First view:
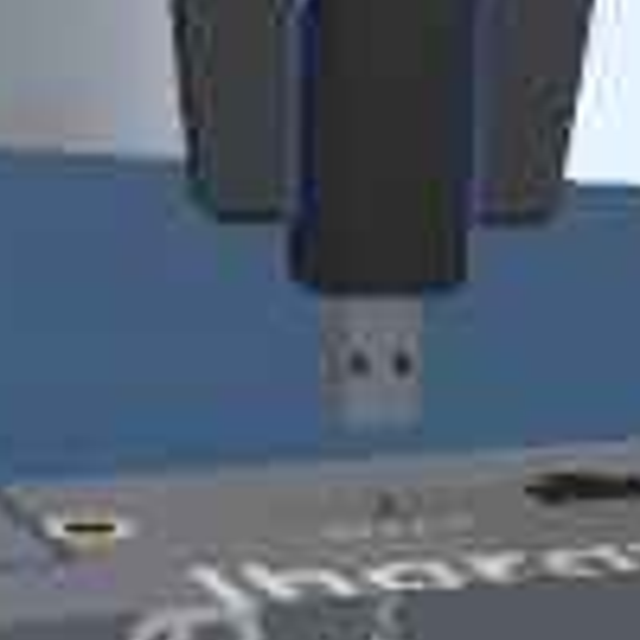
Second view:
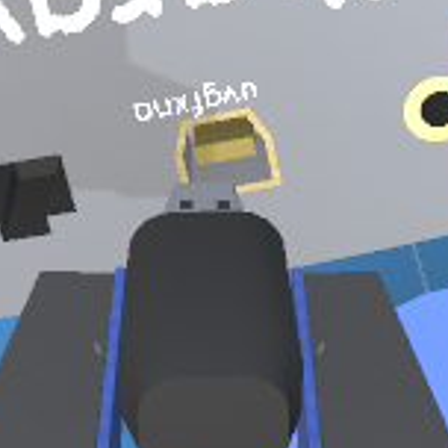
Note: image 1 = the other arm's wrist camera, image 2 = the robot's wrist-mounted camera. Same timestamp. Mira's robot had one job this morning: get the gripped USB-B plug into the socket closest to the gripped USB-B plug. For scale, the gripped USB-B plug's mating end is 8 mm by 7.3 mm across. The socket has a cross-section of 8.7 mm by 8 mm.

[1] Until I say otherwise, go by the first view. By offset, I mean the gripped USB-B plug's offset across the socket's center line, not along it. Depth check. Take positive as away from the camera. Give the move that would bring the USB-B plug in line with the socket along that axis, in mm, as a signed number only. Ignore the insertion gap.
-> -3.6
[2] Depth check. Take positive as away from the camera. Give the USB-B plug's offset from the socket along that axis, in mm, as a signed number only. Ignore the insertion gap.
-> +3.6
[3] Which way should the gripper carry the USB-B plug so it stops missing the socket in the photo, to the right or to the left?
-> It should carry it to the left.
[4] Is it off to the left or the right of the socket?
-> right
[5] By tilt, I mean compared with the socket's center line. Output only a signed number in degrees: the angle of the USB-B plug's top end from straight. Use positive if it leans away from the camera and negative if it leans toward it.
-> -3
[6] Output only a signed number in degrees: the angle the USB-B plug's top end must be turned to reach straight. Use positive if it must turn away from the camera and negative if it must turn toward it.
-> 3
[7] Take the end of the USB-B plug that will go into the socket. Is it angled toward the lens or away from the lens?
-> Away from the lens
